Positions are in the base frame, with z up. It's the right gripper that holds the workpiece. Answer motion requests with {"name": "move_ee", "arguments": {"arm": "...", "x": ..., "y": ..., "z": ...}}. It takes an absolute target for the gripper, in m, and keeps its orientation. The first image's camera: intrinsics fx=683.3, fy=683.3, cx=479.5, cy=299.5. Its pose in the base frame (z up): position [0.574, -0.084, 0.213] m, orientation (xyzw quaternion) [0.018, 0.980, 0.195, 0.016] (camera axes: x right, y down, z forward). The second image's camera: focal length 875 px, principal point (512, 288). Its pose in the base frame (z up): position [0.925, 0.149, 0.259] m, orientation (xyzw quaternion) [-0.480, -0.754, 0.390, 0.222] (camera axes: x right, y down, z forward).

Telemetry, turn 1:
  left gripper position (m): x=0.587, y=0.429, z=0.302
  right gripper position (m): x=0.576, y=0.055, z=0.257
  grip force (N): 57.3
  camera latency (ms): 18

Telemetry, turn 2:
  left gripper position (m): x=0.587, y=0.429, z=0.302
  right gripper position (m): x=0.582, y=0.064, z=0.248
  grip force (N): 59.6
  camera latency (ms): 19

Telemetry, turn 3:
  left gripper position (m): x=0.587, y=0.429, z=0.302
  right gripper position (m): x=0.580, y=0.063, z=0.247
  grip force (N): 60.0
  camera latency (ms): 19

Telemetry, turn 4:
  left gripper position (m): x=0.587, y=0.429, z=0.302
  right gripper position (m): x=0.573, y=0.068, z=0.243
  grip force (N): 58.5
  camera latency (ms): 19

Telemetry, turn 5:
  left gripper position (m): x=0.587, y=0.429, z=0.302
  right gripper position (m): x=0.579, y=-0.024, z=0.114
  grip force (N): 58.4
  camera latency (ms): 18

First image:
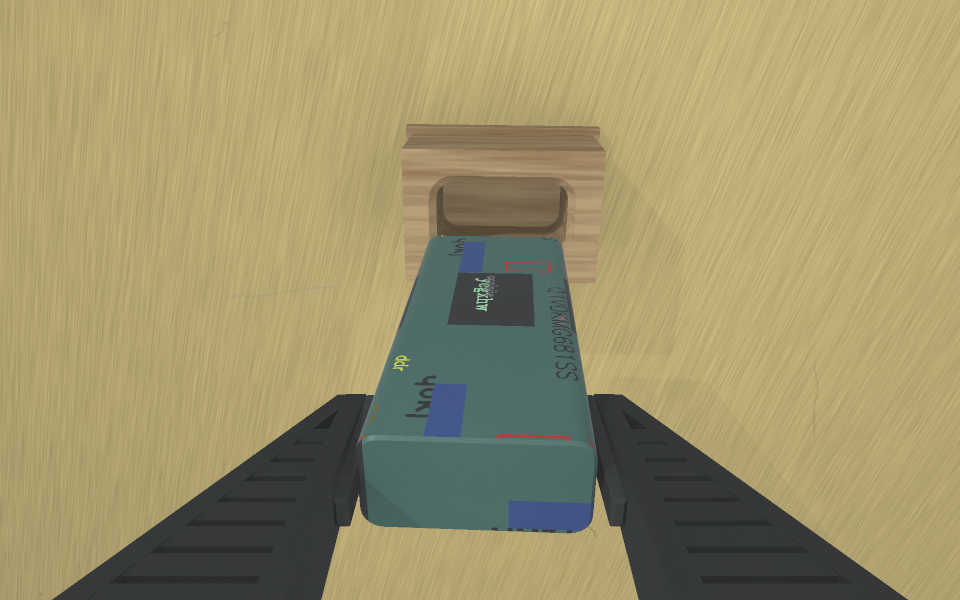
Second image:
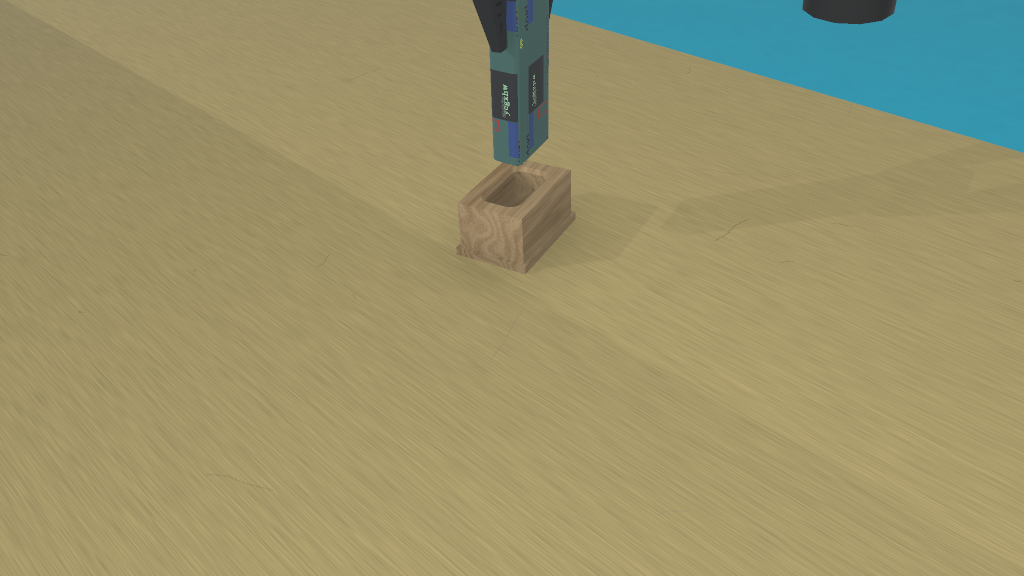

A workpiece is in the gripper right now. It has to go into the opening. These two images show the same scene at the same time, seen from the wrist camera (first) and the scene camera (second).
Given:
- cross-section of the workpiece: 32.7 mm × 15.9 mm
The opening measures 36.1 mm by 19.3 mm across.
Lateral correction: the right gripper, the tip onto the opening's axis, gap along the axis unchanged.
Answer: {"name": "move_ee", "arguments": {"arm": "right", "x": 0.577, "y": -0.029, "z": 0.114}}
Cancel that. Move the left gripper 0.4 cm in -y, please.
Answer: {"name": "move_ee", "arguments": {"arm": "left", "x": 0.587, "y": 0.425, "z": 0.302}}
